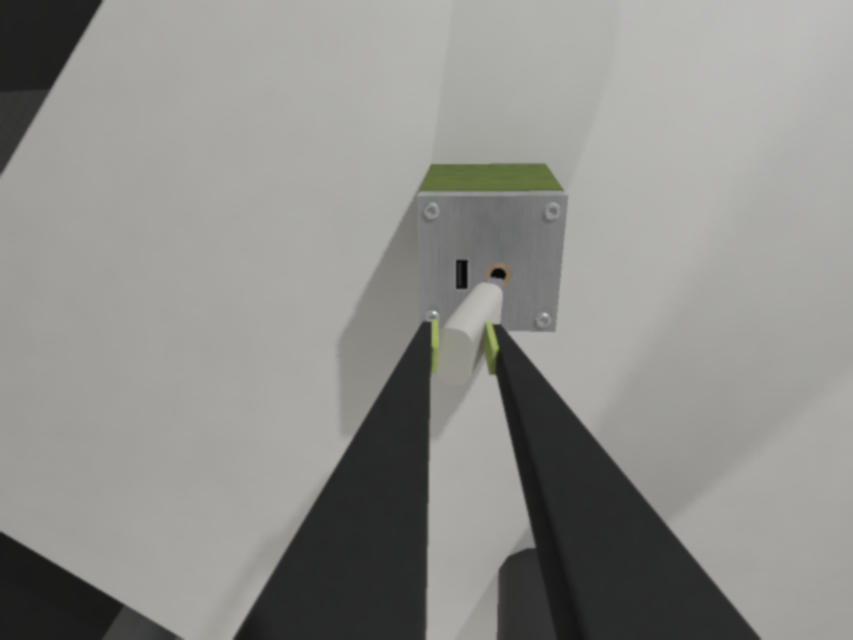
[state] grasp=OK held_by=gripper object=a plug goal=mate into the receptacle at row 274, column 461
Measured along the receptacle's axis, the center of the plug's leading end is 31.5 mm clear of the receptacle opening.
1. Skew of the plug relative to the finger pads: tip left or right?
Right
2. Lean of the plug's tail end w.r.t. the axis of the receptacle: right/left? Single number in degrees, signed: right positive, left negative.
-14
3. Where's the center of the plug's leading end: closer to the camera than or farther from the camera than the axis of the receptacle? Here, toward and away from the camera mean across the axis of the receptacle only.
Closer
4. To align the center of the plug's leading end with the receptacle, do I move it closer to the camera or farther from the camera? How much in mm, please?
Farther, 1.8 mm
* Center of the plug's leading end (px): [495, 295]
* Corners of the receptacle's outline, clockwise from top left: [455, 259], [468, 259], [467, 289], [455, 289]
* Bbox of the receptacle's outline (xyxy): [455, 259, 468, 289]
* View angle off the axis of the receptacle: 16°
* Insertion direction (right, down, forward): [0.09, -0.37, 0.92]
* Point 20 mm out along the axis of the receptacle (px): [460, 290]
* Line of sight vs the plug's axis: 22°
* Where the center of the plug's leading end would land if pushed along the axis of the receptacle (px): [491, 269]
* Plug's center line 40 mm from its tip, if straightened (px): [500, 345]
